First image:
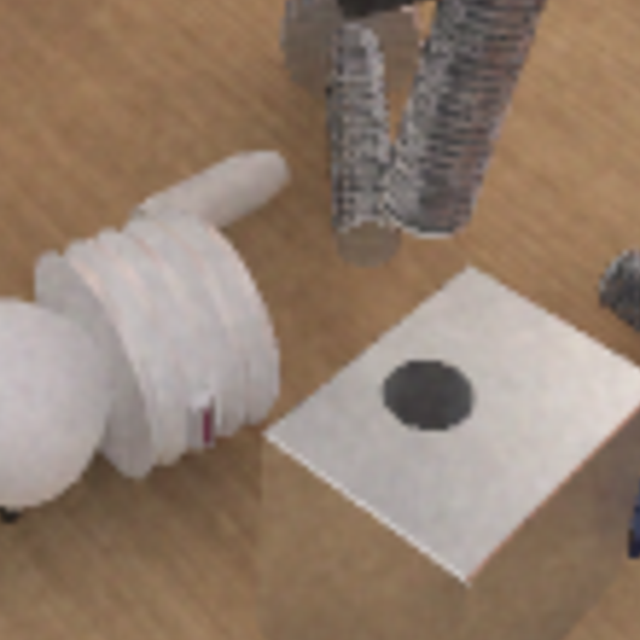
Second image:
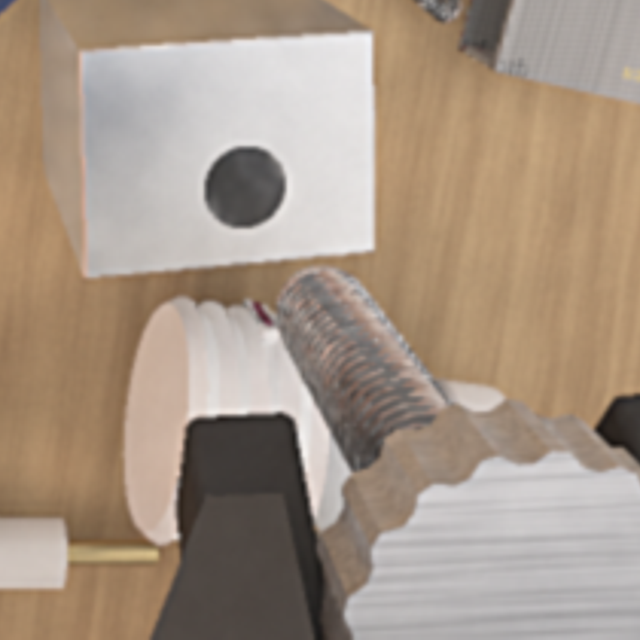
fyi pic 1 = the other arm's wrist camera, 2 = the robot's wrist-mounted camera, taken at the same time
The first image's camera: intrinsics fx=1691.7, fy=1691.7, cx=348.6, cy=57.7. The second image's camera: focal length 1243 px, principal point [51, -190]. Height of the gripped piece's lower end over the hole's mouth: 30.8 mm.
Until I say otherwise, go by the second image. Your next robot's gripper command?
Swing the gripped piece's back end 7 degrees right and 6 degrees toward the bottom of the picture, pivoting on its tip. Shift the gripped piece 3.8 mm toward the top of the picture. Then slide it straight in.
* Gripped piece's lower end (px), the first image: [423, 209]
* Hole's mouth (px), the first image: [428, 394]
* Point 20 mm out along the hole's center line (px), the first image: [441, 286]
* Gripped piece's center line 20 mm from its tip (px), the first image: [464, 83]
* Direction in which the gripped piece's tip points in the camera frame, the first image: [-0.22, 0.79, 0.57]
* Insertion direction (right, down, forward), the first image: [-0.05, 0.80, 0.59]
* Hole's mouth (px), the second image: [245, 187]
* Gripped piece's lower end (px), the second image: [321, 312]
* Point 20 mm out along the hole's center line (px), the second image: [290, 245]
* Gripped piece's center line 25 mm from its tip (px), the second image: [379, 402]
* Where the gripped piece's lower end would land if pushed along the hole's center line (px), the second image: [246, 212]
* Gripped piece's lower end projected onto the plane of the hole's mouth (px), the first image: [405, 380]
